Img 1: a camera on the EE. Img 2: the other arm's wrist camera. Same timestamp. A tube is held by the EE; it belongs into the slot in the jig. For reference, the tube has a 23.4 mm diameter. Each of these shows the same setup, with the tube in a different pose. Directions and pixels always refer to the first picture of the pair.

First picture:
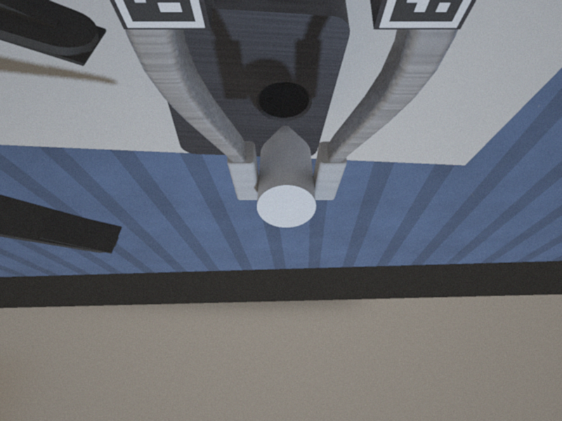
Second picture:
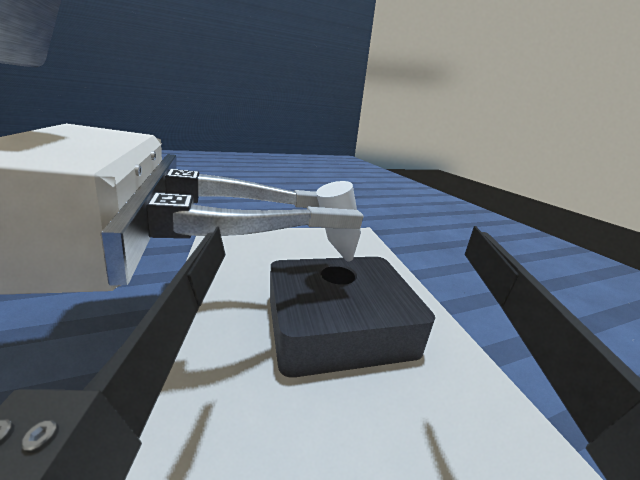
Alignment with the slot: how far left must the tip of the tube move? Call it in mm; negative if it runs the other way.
0.3
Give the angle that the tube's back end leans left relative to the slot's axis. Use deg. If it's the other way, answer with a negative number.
0.2
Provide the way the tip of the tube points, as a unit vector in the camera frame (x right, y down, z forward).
[0.00, -0.71, 0.71]

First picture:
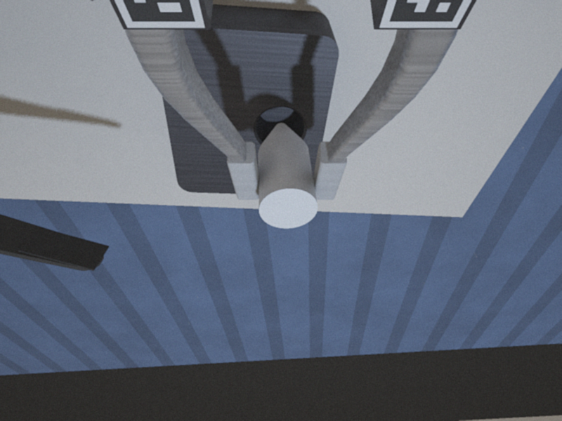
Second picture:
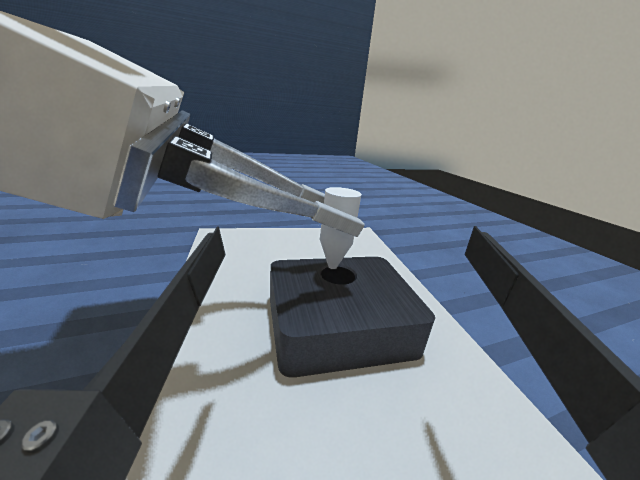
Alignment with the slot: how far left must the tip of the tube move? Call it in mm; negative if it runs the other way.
0.5
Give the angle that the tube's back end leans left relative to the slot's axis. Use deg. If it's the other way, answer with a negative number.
-1.1
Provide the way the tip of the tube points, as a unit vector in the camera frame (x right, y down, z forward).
[-0.05, -0.74, 0.67]
